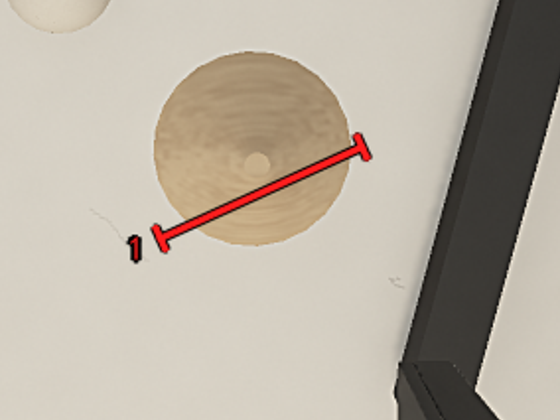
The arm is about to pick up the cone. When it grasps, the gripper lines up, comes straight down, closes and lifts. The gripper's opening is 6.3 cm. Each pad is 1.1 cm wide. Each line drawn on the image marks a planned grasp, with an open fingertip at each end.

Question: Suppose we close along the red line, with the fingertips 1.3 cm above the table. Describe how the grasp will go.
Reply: It slips out of the fingers as they lift.
